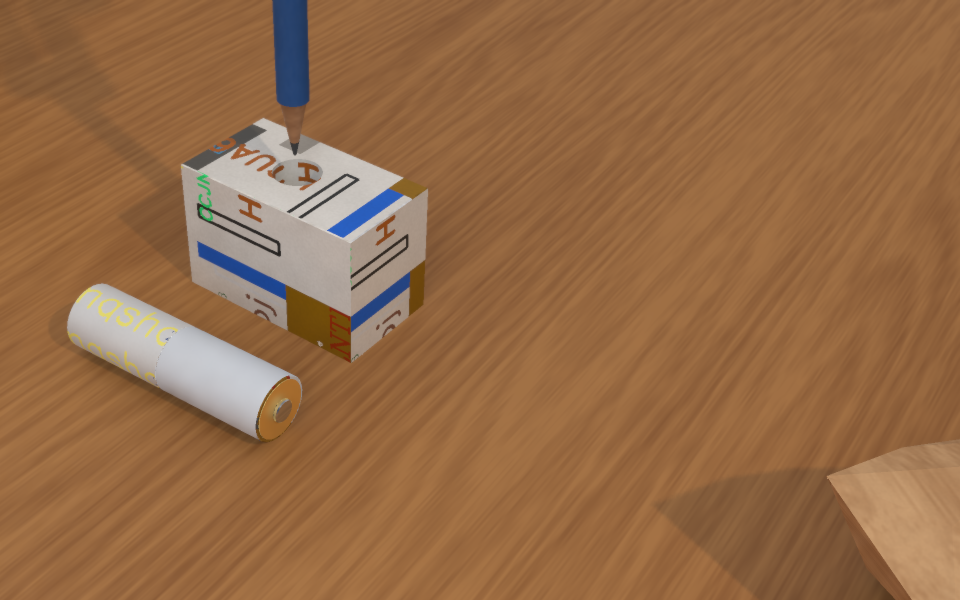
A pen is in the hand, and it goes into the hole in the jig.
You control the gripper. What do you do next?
It's lined up and straight, so push it straight in.
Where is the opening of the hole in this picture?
(297, 172)
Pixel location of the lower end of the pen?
(295, 154)
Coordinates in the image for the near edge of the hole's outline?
(297, 185)
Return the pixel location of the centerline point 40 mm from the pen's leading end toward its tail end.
(290, 17)
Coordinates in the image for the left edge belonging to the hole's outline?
(271, 172)
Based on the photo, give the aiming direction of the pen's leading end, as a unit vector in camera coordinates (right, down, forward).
[-0.06, 0.79, 0.61]
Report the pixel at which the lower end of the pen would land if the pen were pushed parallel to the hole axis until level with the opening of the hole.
(295, 175)
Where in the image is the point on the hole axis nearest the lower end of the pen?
(296, 151)
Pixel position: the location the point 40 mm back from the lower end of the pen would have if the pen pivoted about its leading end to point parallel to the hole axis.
(290, 17)
